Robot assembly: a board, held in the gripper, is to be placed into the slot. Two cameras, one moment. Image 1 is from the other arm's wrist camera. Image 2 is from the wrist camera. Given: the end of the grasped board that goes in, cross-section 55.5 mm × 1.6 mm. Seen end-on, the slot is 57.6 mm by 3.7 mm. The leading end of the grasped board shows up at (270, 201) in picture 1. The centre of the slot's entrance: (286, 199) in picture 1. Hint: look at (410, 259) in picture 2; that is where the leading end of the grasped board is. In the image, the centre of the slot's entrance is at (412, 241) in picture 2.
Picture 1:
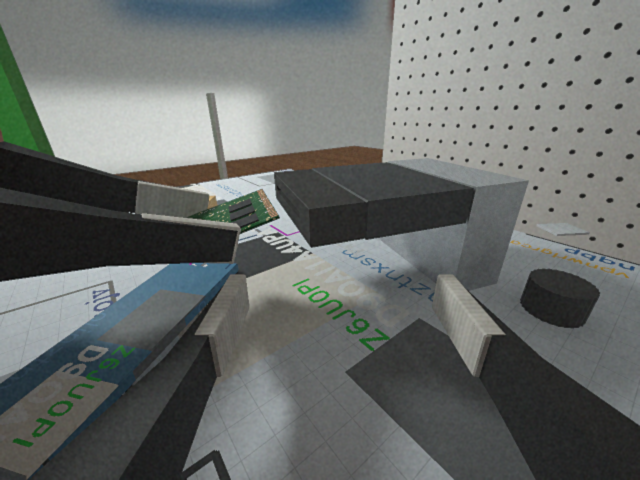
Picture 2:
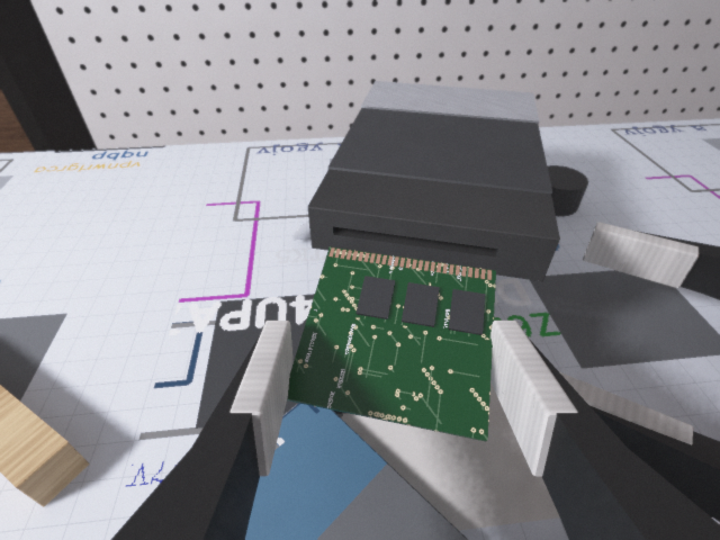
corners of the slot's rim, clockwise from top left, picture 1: (276, 185), (299, 211), (299, 218), (277, 190)
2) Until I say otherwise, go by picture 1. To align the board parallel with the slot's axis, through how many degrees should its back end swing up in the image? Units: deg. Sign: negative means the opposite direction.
15
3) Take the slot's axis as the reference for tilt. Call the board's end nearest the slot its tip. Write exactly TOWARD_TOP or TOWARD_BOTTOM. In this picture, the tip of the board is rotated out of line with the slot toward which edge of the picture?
TOWARD_TOP
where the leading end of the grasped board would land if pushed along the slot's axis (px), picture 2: (413, 241)
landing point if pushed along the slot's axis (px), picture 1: (286, 199)
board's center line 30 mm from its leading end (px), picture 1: (219, 220)
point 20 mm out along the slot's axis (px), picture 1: (252, 203)
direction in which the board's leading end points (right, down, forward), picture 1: [0.91, -0.39, 0.17]
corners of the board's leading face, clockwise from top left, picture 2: (331, 246), (493, 269), (492, 272), (332, 249)
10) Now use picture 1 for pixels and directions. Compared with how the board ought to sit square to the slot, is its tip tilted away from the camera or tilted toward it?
Toward it
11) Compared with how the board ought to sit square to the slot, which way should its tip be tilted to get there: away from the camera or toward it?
Away from the camera
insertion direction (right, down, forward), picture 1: [0.94, -0.15, 0.29]
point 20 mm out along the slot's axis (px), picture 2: (404, 280)
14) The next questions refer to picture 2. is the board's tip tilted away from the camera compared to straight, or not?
no
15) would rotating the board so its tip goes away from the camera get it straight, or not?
yes
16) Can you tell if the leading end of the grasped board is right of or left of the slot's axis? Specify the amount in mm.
right, 0.4 mm
